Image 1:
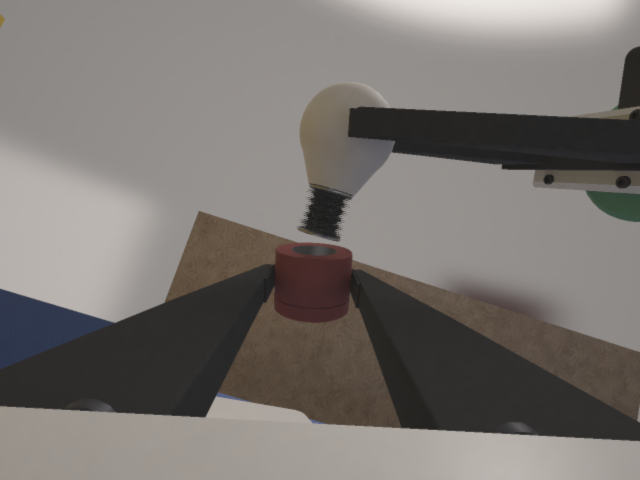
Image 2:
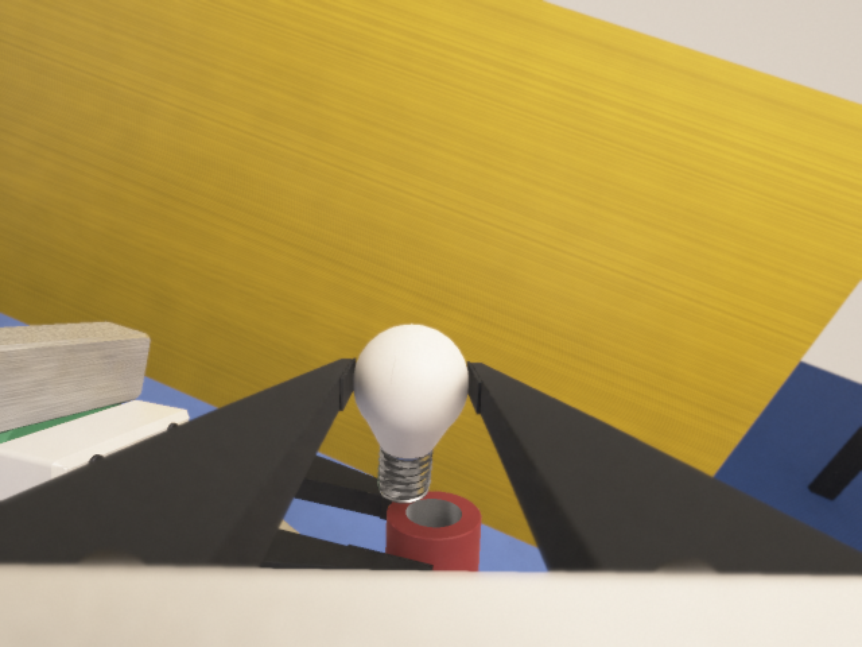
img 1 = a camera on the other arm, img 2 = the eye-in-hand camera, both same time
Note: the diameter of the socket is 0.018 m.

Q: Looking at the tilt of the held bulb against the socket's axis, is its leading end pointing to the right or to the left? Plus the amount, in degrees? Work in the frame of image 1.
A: left, 13°
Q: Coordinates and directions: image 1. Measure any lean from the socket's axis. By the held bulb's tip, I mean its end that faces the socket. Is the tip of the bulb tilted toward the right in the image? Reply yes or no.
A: no
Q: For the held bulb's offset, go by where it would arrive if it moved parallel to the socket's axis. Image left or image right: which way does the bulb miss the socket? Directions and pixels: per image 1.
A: Image right
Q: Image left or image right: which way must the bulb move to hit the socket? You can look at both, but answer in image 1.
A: Image left
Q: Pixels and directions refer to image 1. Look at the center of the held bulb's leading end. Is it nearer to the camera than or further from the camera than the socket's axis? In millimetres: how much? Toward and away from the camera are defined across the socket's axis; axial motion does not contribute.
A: nearer, 10 mm
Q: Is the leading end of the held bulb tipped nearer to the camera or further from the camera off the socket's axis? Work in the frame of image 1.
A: nearer
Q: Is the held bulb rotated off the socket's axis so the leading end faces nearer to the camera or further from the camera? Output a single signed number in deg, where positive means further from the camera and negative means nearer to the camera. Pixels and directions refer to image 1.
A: -6
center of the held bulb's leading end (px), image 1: [318, 235]
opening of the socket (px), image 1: [314, 250]
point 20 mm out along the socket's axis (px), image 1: [316, 199]
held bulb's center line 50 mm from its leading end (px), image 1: [357, 98]
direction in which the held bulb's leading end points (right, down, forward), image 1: [-0.27, 0.96, 0.08]
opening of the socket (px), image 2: [434, 512]
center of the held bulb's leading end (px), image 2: [403, 486]
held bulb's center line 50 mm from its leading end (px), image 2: [414, 341]
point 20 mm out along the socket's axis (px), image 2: [436, 451]
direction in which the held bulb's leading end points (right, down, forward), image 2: [-0.08, 0.93, 0.35]
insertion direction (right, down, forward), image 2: [-0.04, 0.99, 0.12]
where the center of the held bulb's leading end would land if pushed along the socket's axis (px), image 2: [402, 509]
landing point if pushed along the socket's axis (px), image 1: [317, 256]
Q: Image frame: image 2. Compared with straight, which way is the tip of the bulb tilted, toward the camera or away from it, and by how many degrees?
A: Away from the camera, 14°
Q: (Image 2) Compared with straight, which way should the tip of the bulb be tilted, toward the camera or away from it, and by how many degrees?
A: Toward the camera, 14°
